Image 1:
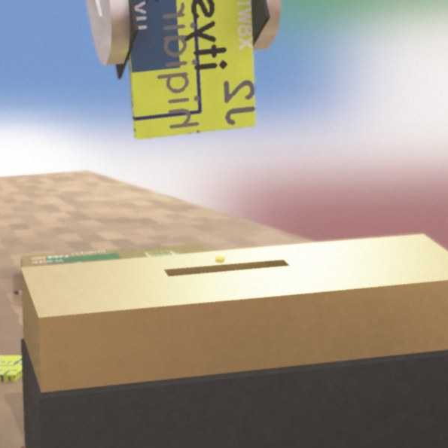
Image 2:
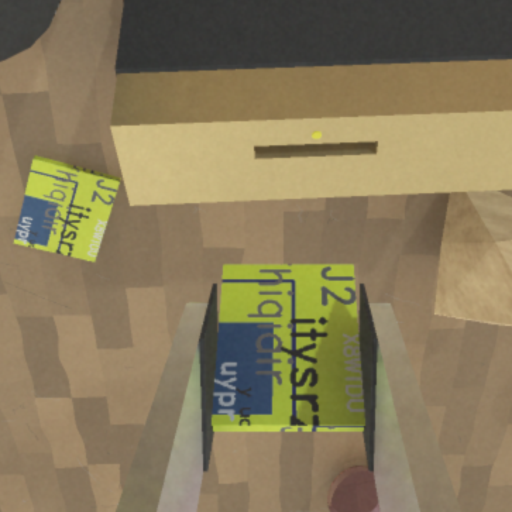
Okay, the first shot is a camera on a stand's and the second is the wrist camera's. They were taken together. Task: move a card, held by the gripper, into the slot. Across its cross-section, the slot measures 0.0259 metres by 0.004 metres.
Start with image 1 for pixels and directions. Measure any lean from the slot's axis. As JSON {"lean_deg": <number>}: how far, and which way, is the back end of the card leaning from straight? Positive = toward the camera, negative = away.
{"lean_deg": -3}
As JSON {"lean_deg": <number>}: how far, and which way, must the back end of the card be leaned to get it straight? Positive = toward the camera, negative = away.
{"lean_deg": 3}
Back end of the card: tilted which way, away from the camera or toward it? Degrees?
Away from the camera, 3°
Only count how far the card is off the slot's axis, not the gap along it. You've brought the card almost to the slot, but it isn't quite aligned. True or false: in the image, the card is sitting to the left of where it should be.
True
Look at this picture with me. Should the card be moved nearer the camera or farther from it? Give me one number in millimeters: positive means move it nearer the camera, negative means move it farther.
-2.1 mm
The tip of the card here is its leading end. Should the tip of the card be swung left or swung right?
It should be swung left.
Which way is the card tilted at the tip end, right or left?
Right
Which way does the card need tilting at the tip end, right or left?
Left
